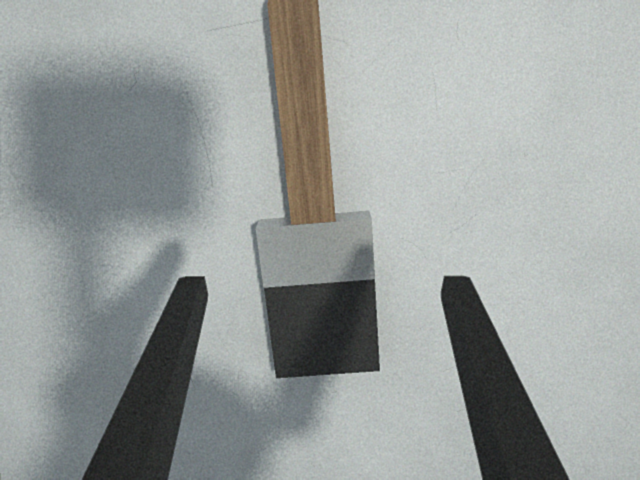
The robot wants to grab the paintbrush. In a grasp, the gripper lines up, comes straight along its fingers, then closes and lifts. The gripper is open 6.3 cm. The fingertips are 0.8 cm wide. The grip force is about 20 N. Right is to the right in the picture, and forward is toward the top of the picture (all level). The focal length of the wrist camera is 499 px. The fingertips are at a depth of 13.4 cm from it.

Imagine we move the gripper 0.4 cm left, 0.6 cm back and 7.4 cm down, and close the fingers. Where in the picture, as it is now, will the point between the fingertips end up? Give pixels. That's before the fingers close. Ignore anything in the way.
(312, 226)

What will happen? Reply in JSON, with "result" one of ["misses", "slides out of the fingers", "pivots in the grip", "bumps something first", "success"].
{"result": "success"}

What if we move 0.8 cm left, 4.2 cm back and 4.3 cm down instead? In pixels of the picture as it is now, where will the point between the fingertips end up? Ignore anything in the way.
(301, 340)

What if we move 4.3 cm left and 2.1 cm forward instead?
(154, 209)

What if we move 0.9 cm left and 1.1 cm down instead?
(294, 269)

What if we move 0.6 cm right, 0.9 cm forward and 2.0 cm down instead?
(345, 230)
